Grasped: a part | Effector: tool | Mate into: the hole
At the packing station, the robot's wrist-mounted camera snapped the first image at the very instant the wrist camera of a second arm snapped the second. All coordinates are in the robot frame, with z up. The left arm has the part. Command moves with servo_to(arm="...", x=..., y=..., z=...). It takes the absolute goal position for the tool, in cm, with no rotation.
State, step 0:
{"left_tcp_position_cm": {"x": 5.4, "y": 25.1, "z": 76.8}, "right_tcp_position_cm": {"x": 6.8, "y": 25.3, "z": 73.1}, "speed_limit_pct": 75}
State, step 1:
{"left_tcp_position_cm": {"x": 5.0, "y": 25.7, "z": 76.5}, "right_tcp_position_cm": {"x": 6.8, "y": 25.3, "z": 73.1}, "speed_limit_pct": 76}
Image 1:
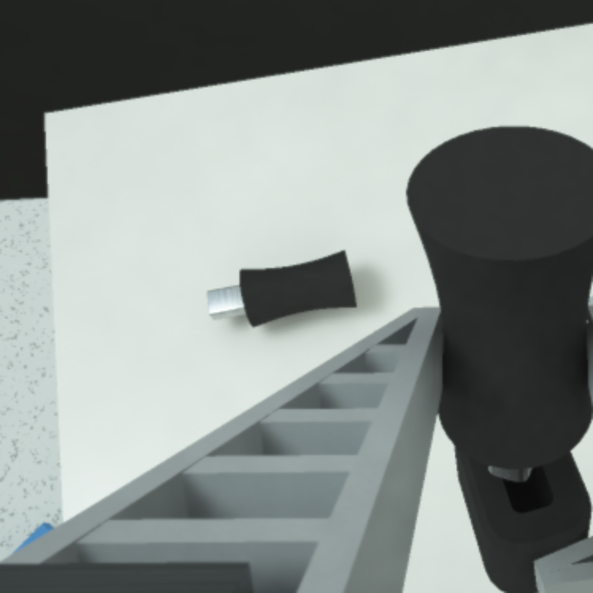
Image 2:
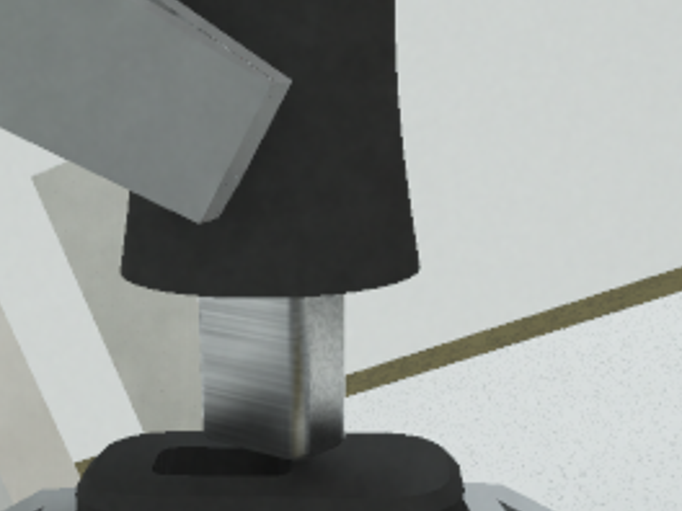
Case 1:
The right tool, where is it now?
{"x": 6.8, "y": 25.3, "z": 73.1}
